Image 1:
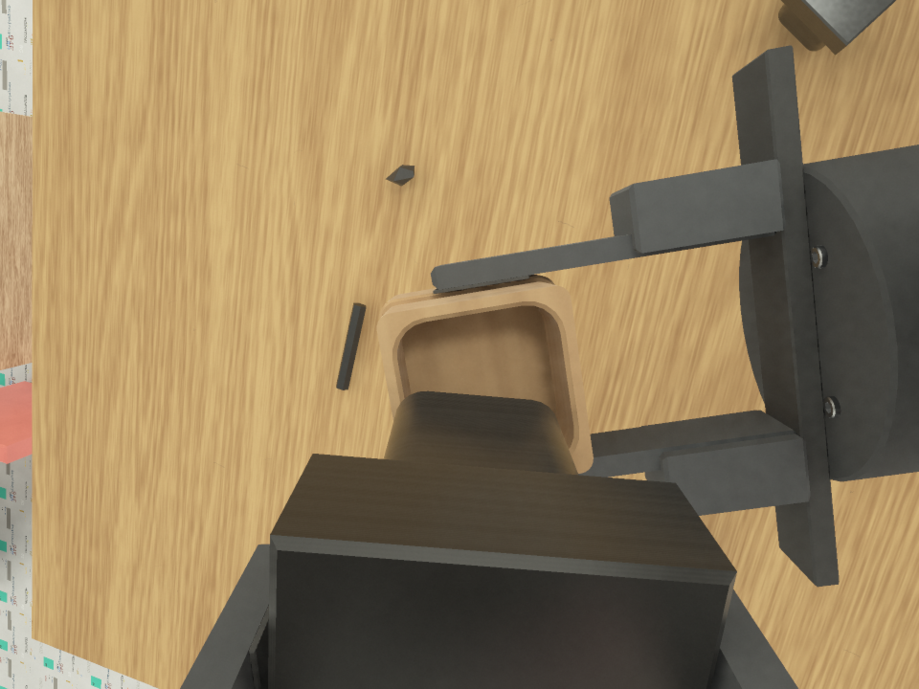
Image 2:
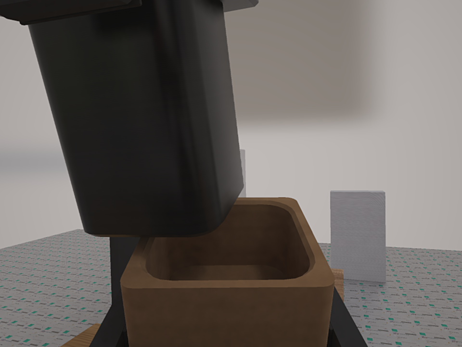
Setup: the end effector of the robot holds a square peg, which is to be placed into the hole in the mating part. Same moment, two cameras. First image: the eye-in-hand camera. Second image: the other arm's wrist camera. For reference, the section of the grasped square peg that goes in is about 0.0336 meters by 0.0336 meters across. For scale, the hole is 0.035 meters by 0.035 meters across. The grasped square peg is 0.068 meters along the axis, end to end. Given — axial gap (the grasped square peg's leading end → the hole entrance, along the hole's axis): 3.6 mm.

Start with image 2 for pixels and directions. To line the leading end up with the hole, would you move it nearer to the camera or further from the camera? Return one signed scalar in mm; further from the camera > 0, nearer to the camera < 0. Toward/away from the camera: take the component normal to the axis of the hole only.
-7.1

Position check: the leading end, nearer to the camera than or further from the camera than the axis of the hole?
Further

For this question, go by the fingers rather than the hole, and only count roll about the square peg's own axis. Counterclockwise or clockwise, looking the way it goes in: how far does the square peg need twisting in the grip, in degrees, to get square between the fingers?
counterclockwise, 7 degrees

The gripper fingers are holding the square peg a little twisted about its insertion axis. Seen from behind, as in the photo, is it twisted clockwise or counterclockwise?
Clockwise

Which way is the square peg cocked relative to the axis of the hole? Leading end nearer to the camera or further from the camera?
Nearer

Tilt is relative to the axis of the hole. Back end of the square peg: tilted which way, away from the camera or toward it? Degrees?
Away from the camera, 4°

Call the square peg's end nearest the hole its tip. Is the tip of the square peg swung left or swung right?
It's swung right.

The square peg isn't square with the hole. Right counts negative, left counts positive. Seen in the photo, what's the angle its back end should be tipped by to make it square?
-7°

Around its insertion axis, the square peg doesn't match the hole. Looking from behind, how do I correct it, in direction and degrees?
Counter-clockwise by 14°

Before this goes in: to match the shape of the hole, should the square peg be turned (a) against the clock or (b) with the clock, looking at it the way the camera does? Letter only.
a
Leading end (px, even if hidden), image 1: (472, 468)
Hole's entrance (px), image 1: (487, 395)
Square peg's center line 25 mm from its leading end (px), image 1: (474, 533)
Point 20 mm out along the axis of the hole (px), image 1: (495, 418)
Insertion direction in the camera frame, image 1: [-0.03, -0.13, 0.99]
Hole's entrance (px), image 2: (227, 231)
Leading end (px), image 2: (172, 208)
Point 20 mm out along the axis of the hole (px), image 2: (227, 152)
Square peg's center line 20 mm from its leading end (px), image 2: (157, 130)
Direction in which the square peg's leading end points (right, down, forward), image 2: [0.12, 0.95, 0.28]
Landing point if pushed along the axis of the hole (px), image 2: (173, 220)
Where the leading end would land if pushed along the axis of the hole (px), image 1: (471, 463)

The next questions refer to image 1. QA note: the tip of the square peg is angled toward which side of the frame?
Right

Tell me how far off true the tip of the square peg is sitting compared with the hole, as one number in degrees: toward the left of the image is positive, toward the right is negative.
-4°
